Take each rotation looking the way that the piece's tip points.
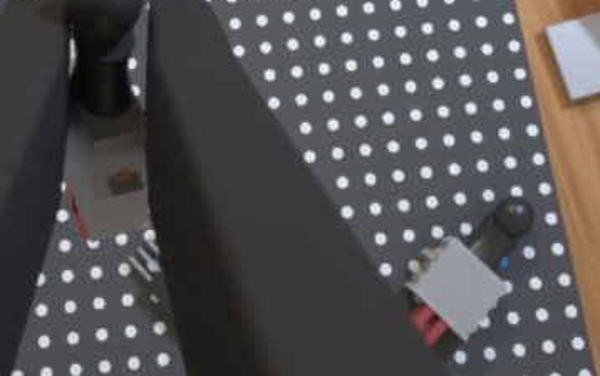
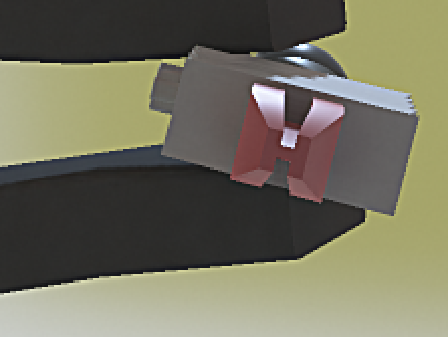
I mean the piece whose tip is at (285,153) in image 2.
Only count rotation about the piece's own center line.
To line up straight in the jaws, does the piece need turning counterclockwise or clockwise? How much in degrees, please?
clockwise, 19.5 degrees
